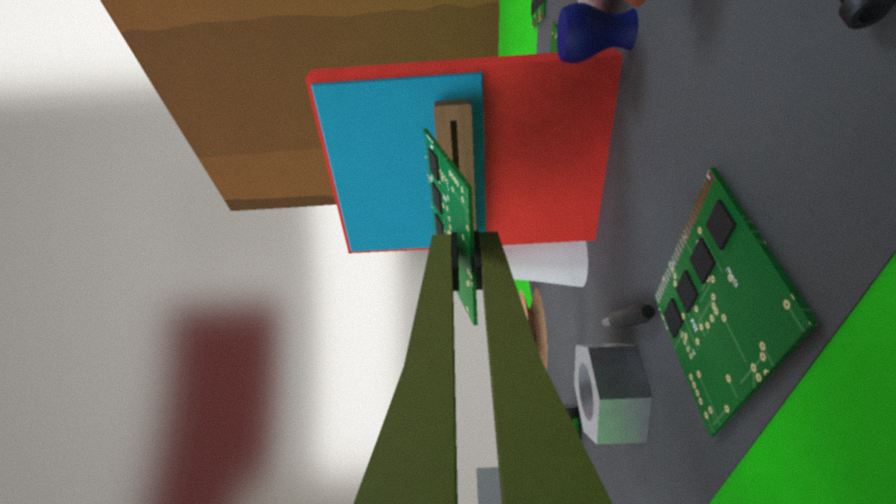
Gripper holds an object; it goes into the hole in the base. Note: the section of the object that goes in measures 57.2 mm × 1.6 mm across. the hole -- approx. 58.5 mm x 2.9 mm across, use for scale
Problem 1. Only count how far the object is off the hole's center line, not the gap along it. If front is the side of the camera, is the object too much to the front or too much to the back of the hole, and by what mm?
Too much to the front, 7.1 mm.
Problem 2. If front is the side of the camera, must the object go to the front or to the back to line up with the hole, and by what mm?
To the back, 7.1 mm.
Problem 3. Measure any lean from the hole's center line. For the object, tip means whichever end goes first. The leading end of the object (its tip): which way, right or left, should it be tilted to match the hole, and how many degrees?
Right, 17°
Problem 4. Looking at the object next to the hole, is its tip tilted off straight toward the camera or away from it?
Its tip is tilted off away from the camera.
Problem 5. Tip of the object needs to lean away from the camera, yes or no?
No
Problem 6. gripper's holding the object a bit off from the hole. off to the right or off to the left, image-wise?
to the left
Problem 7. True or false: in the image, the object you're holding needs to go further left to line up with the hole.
False
